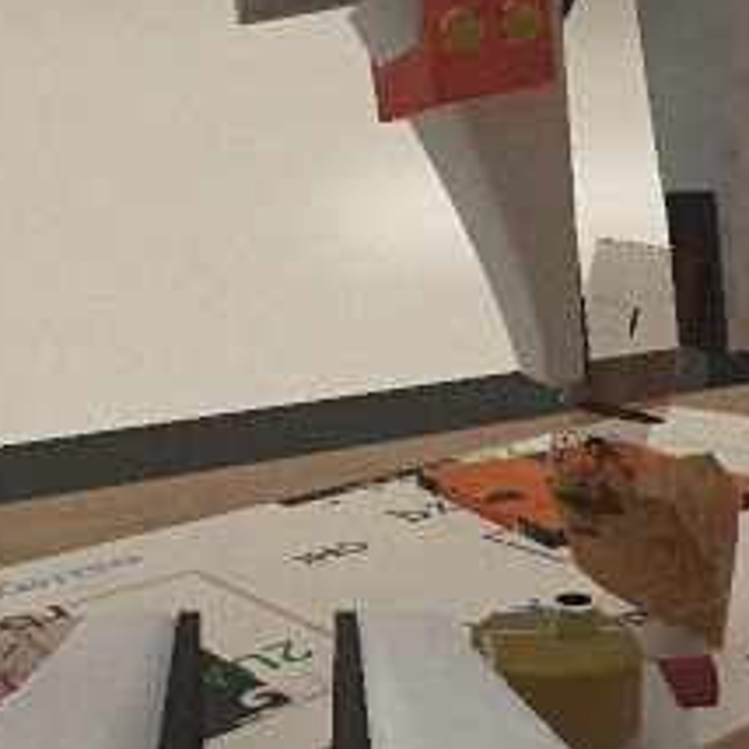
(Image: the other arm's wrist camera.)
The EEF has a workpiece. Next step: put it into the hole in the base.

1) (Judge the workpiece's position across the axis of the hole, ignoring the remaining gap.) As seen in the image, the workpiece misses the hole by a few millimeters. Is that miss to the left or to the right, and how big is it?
To the right, 1.6 mm
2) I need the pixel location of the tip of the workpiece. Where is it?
(583, 531)
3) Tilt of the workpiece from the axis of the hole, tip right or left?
Left
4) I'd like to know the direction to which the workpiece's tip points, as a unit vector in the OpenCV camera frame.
[-0.17, 0.96, 0.24]
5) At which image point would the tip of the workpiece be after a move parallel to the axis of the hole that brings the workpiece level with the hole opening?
(583, 594)
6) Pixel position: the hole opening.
(574, 599)
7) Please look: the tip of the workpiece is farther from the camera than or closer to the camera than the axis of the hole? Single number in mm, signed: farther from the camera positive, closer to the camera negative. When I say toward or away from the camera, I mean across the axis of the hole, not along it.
2.4
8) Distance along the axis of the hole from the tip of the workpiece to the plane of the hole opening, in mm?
11.2 mm
